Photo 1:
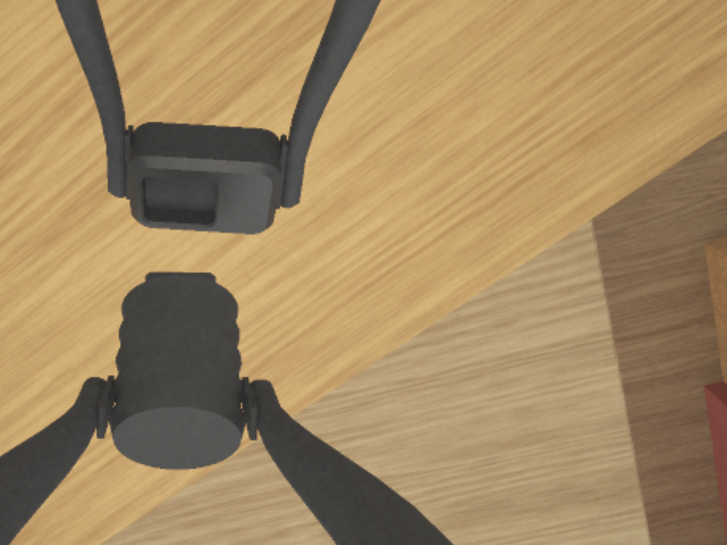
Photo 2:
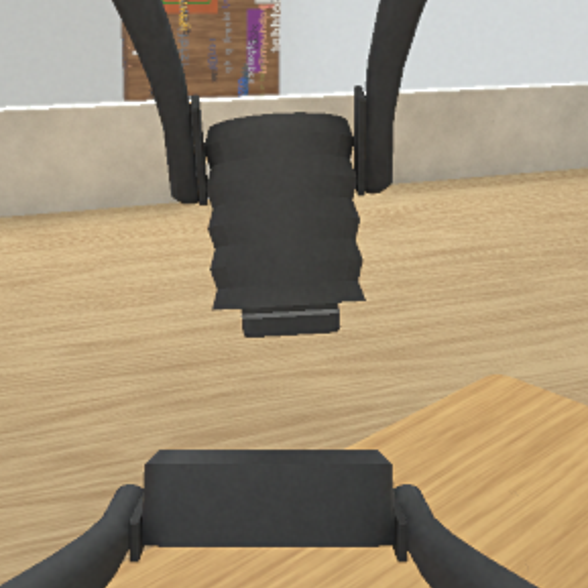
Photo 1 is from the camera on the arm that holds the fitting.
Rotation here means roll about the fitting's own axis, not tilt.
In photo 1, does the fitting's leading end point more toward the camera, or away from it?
Away
